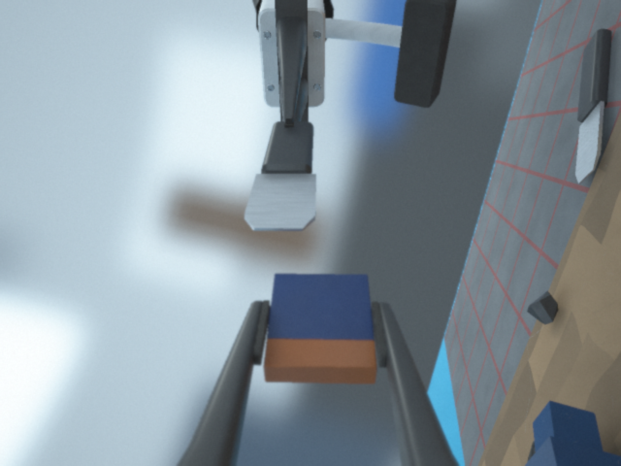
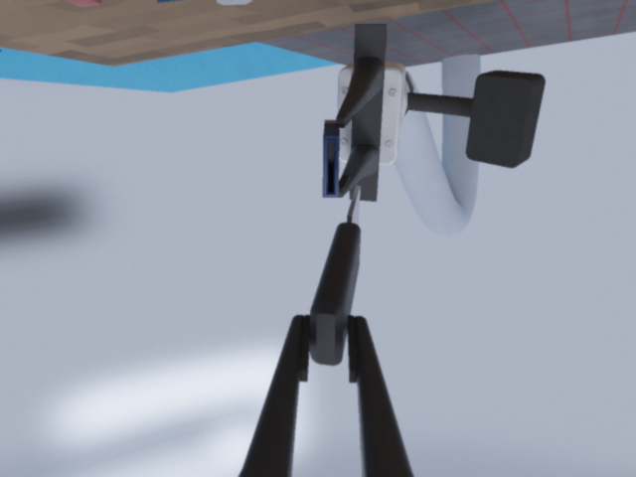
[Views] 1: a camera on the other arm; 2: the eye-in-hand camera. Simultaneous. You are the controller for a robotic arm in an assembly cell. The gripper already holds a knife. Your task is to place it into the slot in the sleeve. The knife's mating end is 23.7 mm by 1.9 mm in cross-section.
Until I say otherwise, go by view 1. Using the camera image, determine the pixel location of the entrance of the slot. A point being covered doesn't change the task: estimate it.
(320,281)
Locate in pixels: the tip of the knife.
(278,229)
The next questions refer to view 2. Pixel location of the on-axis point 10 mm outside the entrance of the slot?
(330,174)
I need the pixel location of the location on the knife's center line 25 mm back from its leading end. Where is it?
(352,228)
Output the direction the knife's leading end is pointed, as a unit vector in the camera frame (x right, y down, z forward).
[0.16, -0.43, 0.89]
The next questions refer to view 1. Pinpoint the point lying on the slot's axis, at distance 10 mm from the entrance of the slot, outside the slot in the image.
(321,260)
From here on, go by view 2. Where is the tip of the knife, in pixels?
(358,205)
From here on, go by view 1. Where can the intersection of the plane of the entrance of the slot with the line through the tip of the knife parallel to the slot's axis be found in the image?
(275,251)
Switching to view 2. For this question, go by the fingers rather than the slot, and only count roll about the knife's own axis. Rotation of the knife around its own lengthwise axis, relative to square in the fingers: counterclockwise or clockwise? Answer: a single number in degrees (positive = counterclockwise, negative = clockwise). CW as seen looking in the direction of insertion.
0
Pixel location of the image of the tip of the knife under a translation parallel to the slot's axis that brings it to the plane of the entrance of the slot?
(357,196)
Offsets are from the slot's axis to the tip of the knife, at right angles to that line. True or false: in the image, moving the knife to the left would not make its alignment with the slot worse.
True
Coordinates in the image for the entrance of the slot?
(331,167)
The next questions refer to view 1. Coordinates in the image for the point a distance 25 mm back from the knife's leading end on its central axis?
(283,194)
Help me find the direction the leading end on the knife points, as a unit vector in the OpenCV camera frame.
[-0.02, 0.52, -0.85]
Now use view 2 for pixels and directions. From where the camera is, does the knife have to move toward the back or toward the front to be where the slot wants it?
front
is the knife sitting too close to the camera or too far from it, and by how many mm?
too far from the camera, 14.8 mm
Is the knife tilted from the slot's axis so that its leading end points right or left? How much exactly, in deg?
8° right
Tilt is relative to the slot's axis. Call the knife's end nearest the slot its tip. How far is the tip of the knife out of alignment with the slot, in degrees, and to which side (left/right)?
8 degrees, right
